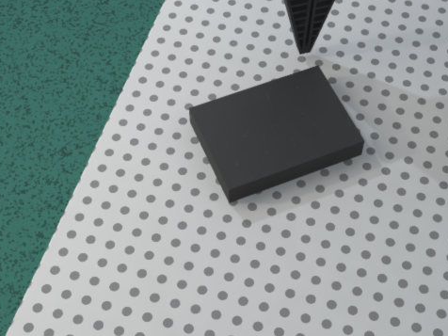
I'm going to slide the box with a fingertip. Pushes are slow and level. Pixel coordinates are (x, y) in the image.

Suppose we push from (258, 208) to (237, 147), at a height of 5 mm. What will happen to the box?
It slides, and turns clockwise by about 30° (seen from above).
